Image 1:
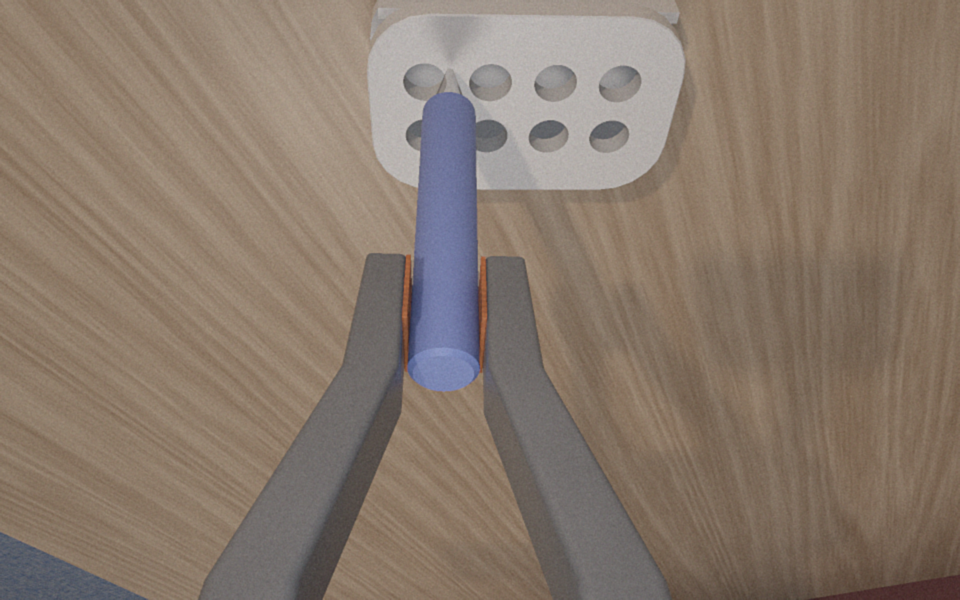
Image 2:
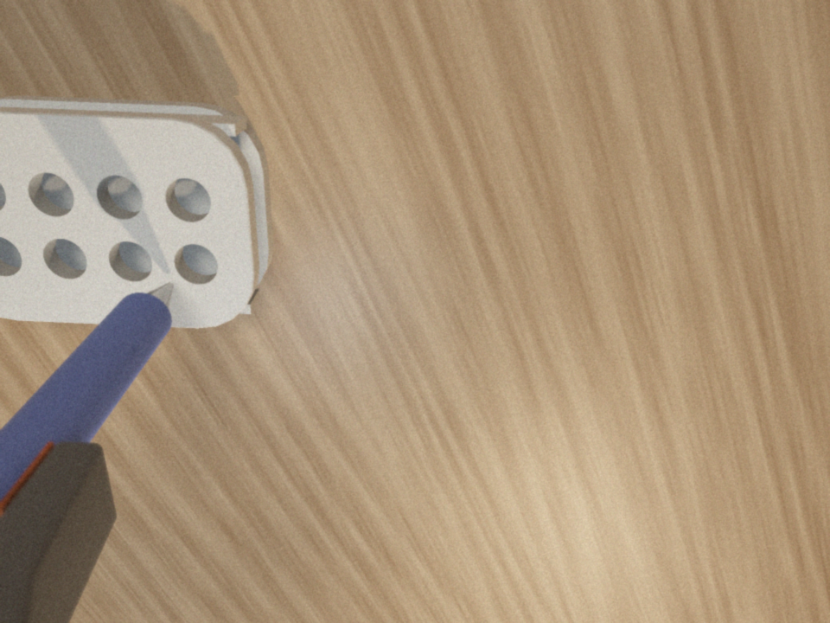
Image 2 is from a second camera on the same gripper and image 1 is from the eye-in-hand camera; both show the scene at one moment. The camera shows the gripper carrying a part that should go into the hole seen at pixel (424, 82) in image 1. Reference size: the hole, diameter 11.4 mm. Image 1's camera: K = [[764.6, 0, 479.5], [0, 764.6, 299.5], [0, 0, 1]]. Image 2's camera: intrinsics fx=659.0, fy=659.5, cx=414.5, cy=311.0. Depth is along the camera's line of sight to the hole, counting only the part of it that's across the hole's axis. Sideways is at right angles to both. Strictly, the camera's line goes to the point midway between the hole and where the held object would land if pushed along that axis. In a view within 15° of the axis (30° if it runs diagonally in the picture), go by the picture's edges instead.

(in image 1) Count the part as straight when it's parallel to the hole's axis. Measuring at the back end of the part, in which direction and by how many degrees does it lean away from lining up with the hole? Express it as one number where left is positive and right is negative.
+2°
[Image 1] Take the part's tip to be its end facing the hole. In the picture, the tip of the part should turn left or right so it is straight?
left
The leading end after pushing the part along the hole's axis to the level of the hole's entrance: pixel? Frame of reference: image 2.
(173,281)
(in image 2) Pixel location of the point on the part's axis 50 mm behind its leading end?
(84,390)
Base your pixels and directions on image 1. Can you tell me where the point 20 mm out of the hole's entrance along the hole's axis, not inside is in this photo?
(424,129)
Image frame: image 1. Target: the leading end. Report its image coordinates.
(449,71)
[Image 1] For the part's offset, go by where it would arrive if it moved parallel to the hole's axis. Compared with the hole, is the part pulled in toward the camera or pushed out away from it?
Pulled in
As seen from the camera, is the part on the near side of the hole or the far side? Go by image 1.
near
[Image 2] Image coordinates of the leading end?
(170,285)
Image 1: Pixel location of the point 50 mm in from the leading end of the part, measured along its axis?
(447,204)
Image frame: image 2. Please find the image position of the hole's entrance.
(196,264)
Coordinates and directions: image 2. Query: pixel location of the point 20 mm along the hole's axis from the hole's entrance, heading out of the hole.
(168,296)
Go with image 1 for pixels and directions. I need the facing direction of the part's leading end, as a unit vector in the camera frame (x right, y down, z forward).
[-0.01, -0.76, 0.65]
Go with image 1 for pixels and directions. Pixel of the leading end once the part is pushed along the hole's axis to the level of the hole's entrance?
(449,65)
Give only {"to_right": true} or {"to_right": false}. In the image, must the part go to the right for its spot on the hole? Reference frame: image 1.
{"to_right": false}
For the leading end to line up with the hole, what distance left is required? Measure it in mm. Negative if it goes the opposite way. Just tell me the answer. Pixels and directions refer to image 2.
-1.4
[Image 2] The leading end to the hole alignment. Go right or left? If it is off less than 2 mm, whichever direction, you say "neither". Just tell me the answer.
neither
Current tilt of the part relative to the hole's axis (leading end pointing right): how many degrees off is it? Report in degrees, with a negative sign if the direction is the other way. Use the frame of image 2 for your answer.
-1
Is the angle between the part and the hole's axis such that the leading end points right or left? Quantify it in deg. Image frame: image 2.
Left, 1°
